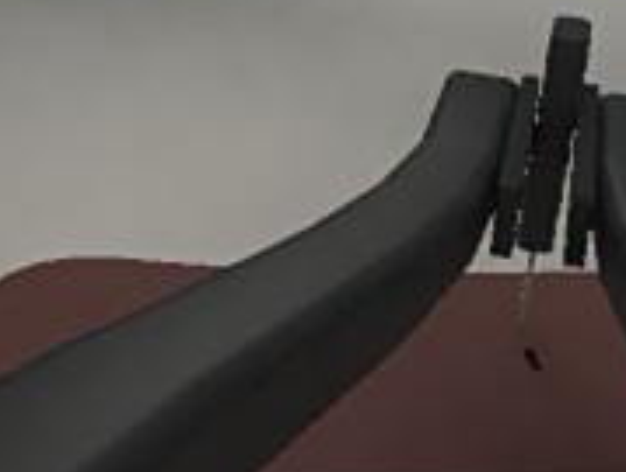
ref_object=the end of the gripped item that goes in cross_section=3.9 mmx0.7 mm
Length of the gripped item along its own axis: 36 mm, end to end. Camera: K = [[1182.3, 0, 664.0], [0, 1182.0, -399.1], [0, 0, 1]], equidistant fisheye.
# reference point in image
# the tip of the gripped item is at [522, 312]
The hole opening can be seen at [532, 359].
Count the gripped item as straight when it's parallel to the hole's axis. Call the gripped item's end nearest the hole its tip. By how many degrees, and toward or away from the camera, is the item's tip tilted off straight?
5 degrees, away from the camera.
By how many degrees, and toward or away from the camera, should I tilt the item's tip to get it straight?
5 degrees, toward the camera.
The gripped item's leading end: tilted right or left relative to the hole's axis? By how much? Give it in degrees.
2° left
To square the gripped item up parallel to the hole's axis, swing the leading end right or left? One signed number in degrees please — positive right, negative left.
+2
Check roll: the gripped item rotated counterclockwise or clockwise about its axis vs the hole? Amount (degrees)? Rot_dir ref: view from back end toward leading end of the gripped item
Hard to tell from this view: somewhere between 52° clockwise and 12° clockwise. I'd look again from closer, or from another side.
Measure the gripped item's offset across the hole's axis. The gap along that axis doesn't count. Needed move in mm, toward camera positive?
6.6 mm
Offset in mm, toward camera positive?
-6.6 mm
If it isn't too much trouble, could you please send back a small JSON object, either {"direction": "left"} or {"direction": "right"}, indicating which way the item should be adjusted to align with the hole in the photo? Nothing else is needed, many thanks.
{"direction": "right"}
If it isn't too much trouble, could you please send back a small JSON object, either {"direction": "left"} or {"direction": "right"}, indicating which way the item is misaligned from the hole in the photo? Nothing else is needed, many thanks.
{"direction": "left"}
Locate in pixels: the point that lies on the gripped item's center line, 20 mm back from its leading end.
[548, 163]
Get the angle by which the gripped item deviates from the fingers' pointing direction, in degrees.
85
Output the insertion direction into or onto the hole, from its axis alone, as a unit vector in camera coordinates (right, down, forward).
[-0.14, 0.99, -0.03]
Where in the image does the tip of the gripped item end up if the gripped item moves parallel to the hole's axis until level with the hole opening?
[520, 324]
